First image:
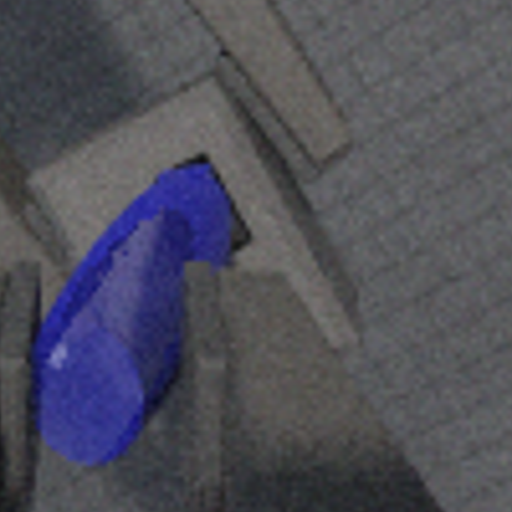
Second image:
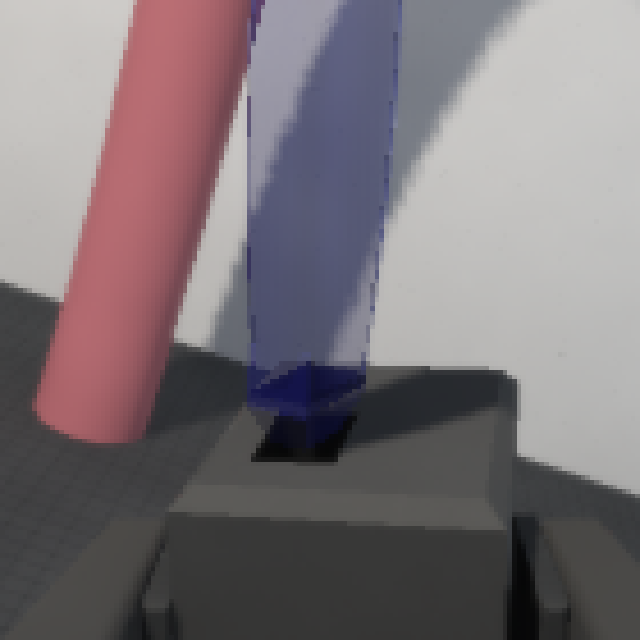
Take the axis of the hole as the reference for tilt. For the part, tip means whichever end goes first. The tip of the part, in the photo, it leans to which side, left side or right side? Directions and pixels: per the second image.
left
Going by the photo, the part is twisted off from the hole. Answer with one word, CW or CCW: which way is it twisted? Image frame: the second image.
CW
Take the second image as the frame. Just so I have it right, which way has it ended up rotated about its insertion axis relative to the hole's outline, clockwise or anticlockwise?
Clockwise
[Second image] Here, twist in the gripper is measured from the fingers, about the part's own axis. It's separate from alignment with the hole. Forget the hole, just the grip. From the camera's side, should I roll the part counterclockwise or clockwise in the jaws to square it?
clockwise
